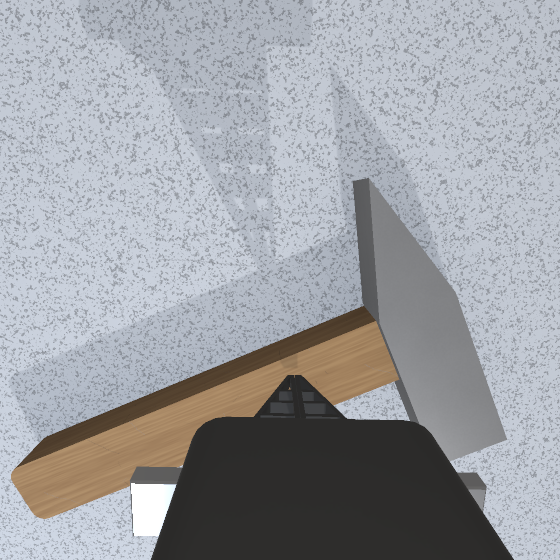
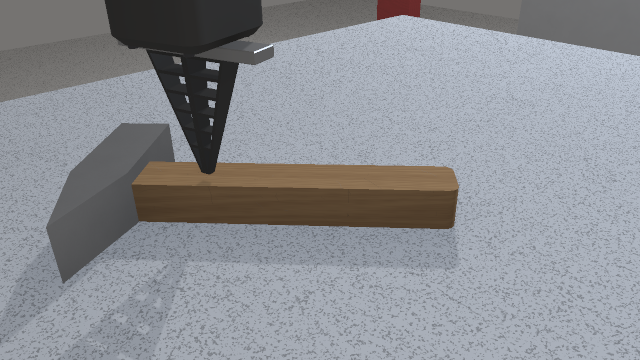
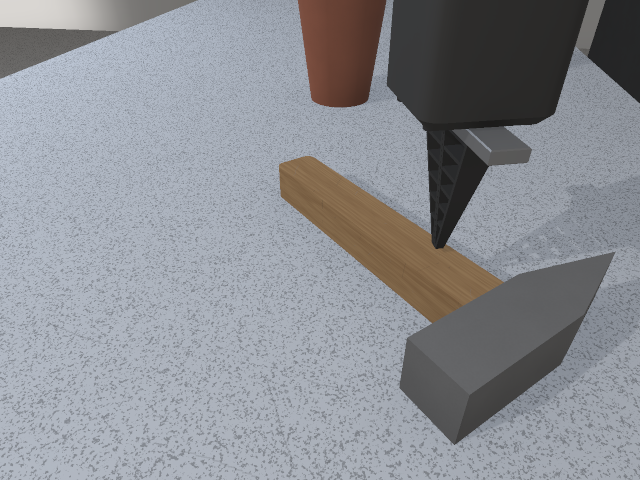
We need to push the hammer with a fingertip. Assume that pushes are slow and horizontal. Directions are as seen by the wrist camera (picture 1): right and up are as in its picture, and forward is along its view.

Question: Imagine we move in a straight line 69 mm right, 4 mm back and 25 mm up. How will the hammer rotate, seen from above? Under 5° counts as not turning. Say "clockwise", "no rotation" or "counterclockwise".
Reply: clockwise

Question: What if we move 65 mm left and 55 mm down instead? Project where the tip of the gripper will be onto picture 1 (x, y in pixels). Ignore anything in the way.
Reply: [138, 512]

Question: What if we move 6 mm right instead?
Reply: [308, 379]

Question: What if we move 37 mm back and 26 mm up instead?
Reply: [298, 326]

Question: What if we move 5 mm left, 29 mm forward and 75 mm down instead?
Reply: [282, 519]

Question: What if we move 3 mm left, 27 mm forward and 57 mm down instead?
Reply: [286, 483]
